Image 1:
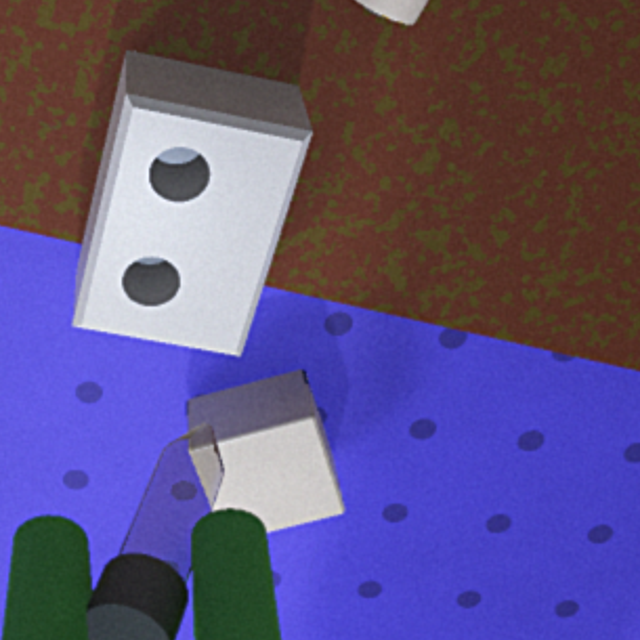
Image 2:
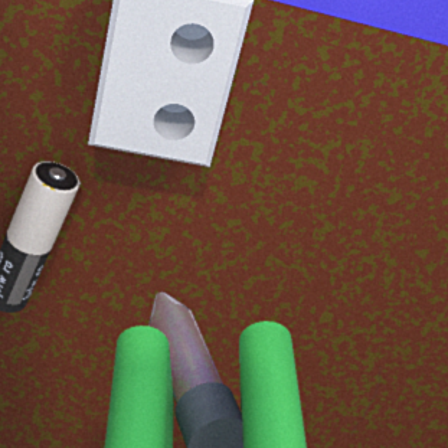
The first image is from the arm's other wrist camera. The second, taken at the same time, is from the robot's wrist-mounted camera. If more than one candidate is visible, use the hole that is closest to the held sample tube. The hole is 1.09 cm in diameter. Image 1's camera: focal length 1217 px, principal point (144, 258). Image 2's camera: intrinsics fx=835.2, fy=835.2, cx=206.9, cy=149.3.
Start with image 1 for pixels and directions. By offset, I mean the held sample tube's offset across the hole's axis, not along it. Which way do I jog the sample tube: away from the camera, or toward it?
toward
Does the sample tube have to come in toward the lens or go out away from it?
in
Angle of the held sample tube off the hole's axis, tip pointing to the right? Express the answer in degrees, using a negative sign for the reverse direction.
+17
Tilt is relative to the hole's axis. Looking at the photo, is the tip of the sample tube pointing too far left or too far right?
It's pointing too far right.
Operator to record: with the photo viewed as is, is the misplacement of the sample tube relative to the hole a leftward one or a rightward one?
Rightward
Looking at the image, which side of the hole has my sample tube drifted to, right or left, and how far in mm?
Right, 0.8 mm
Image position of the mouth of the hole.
(179, 175)
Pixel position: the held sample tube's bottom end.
(205, 429)
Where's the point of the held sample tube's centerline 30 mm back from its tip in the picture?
(139, 601)
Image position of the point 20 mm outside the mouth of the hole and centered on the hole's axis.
(183, 230)
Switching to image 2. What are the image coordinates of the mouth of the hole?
(174, 122)
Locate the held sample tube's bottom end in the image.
(160, 296)
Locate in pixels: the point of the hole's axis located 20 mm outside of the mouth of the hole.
(172, 162)
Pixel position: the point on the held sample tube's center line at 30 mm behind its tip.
(208, 415)
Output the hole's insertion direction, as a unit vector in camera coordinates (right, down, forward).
[-0.01, -0.51, 0.86]
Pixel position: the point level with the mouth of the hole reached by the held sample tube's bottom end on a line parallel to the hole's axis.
(170, 119)
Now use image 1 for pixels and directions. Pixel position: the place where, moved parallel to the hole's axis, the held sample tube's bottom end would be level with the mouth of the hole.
(184, 179)
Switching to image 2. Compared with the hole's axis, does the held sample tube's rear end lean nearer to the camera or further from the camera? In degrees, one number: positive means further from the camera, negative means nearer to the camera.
-1
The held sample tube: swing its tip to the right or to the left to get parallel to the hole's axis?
right
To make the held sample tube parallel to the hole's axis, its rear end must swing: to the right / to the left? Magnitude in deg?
left, 17 degrees
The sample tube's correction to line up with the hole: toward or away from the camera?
Away
